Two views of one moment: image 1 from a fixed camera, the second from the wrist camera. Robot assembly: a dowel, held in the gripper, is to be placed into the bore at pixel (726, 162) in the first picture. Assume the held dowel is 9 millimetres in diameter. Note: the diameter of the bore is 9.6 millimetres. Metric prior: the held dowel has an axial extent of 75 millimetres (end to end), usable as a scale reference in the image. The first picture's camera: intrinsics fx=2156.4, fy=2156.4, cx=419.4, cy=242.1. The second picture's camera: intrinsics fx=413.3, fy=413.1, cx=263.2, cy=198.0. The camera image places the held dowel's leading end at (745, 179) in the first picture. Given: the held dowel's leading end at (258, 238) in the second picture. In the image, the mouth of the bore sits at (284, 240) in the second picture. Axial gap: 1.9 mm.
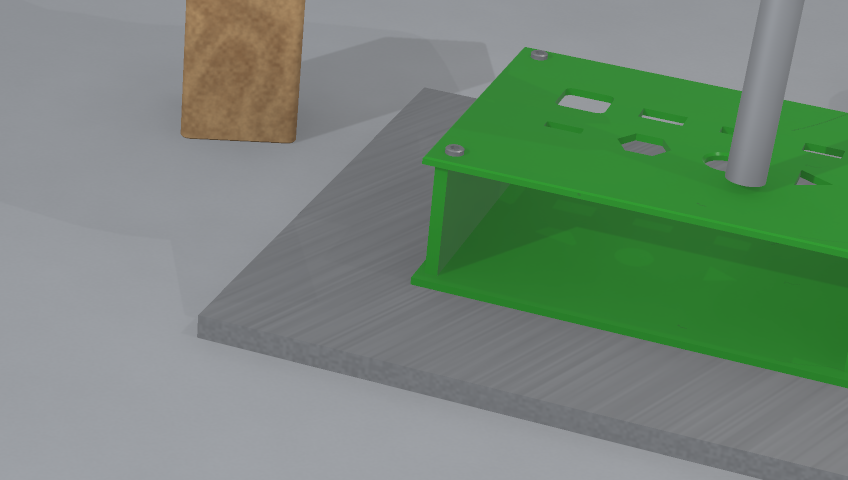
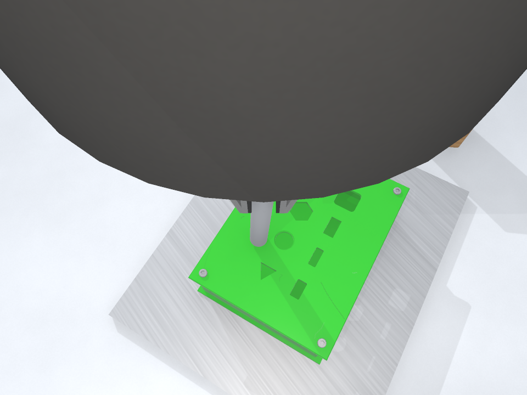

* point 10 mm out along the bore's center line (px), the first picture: (732, 120)
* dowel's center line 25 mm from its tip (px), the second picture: (260, 223)
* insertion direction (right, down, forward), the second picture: [0.01, 0.43, 0.90]
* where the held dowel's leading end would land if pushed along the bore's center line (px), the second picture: (258, 239)
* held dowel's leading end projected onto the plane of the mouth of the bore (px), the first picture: (744, 187)
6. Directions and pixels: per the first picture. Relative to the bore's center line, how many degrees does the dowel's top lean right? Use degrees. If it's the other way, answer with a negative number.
+2
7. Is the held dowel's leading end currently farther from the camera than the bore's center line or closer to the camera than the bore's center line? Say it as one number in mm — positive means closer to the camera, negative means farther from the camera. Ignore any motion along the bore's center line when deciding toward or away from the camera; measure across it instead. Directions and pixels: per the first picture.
+12.5
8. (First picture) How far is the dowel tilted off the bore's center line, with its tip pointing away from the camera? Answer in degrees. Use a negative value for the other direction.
-4
